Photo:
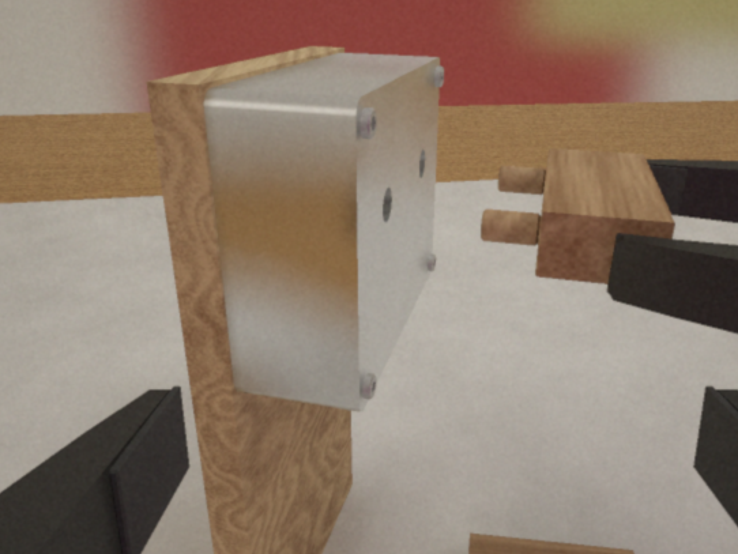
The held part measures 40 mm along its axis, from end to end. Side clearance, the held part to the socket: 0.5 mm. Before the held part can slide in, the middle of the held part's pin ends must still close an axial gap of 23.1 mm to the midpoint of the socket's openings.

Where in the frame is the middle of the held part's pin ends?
(491, 199)

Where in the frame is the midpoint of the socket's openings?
(406, 182)

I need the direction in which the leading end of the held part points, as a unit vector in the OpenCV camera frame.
[-0.97, -0.10, 0.20]

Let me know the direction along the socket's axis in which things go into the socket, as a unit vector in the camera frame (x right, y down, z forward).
[-0.97, -0.11, 0.20]

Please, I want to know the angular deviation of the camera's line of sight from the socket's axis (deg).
78

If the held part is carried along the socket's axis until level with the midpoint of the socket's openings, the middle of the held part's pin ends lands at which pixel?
(406, 191)

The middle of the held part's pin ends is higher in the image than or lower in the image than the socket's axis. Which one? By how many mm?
2.5 mm lower

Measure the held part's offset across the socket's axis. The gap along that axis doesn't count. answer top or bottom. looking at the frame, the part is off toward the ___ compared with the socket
bottom

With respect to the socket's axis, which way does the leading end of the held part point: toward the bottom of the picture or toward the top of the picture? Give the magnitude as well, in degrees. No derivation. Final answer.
1° down
